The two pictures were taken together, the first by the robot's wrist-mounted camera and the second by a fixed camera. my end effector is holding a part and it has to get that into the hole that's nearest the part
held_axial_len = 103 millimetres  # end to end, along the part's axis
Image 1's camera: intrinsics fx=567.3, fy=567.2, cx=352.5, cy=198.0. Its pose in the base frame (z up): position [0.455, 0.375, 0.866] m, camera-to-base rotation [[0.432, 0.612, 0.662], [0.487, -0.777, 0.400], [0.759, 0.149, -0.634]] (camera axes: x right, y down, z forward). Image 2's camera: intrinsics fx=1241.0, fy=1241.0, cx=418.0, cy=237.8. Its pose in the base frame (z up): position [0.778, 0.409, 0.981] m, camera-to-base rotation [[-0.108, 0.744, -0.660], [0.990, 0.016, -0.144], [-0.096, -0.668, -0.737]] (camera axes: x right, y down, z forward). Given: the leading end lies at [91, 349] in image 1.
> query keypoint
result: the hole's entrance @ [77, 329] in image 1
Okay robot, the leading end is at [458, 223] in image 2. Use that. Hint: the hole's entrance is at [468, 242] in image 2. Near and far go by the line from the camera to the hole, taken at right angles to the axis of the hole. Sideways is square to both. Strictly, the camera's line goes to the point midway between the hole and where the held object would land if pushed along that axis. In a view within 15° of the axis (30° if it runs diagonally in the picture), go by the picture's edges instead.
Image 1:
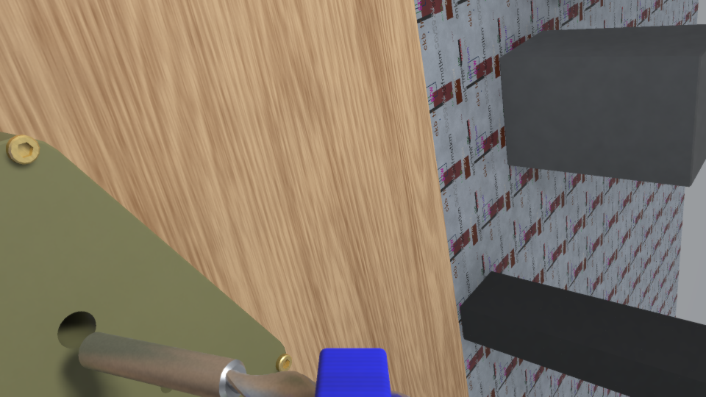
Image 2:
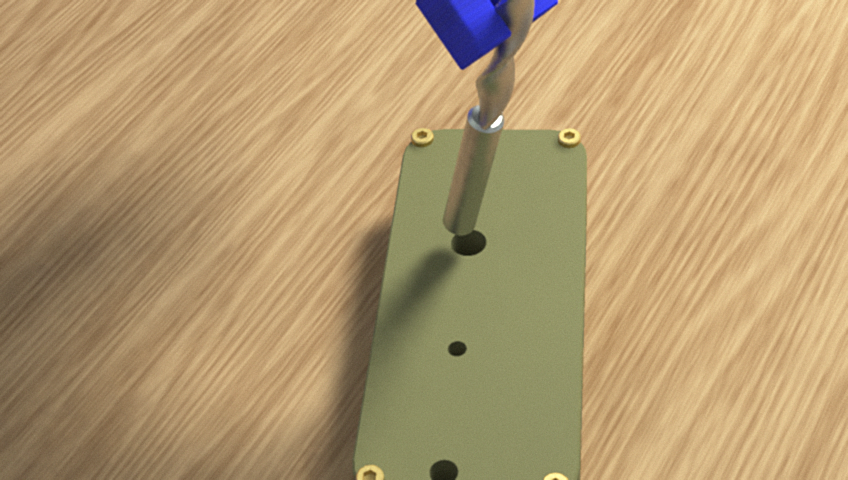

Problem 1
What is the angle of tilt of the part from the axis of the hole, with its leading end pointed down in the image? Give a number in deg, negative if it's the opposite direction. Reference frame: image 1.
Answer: 13
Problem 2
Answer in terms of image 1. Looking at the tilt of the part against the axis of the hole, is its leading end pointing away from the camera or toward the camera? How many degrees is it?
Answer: Toward, 6°
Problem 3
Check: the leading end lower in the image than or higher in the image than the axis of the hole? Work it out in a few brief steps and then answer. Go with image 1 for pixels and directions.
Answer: Leading end at [91, 349], hole at [77, 329]
Gap along the axis ≈ 9.4 mm
Pushed straight in, it lands at [75, 338]
Its miss has a component of 8.3 px down in the image
Scale that way ≈ 4.15 px/mm
Offset = 8.3 / 4.15 = 2.0 mm
Final answer: Lower
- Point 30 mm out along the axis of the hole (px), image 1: [135, 367]
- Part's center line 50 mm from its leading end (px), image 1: [249, 384]
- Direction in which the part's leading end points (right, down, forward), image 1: [-0.89, -0.03, 0.45]
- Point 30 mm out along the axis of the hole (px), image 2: [461, 167]
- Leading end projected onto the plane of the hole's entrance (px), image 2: [461, 245]
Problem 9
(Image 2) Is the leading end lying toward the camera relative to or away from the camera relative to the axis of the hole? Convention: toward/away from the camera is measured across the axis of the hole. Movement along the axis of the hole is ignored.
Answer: Toward
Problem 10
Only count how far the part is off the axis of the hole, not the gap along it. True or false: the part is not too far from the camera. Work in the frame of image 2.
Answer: True
